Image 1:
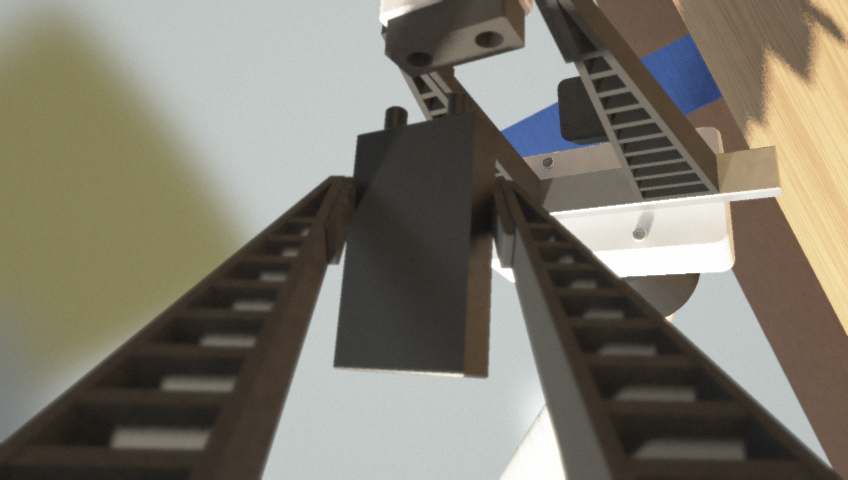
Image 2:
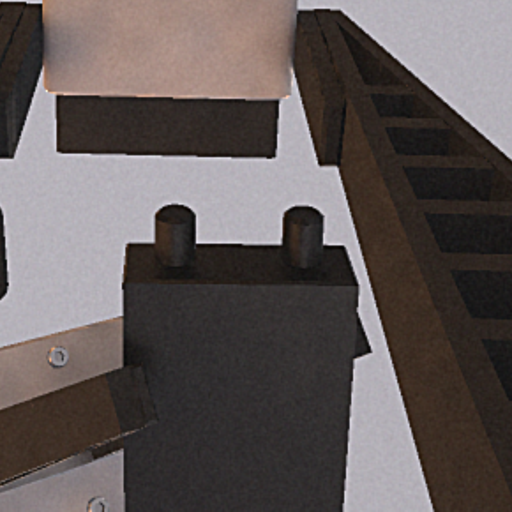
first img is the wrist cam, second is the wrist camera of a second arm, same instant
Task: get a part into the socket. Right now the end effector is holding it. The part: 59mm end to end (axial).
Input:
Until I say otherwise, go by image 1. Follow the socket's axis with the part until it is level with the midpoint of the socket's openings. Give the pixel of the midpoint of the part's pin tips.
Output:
(428, 74)

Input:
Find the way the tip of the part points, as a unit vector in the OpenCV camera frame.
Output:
[0.06, -0.96, 0.26]

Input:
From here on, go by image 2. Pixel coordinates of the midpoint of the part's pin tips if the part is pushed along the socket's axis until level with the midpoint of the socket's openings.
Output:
(242, 159)

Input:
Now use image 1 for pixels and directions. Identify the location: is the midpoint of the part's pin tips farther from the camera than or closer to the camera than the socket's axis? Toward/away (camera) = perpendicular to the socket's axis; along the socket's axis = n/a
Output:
farther

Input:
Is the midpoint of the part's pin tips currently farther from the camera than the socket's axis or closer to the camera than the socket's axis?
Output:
farther

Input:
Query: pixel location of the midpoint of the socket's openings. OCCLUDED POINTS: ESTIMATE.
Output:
(453, 50)

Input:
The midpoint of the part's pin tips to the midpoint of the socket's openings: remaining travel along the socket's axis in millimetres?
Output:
7.2 mm

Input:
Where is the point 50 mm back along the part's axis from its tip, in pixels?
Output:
(411, 326)

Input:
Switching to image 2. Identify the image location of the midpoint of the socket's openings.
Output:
(166, 139)

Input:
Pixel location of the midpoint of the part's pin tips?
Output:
(239, 211)

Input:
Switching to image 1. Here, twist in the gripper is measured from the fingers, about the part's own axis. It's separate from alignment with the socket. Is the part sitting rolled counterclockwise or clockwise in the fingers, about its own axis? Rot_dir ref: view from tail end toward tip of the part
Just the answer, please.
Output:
counterclockwise

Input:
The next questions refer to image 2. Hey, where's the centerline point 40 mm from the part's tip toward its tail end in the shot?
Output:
(231, 471)

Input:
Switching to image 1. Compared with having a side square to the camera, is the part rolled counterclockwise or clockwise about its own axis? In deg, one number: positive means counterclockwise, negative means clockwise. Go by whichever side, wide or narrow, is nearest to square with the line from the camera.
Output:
32

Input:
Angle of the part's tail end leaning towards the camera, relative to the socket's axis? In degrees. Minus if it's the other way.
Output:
0

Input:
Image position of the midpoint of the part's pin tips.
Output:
(427, 103)

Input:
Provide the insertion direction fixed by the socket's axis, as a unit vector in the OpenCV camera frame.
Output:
[0.04, -0.97, 0.25]

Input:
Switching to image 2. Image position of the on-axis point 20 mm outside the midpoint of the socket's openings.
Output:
(163, 275)

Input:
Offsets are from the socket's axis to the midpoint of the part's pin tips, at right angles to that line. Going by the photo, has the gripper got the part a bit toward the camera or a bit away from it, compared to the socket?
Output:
A bit toward the camera, 5.8 mm.
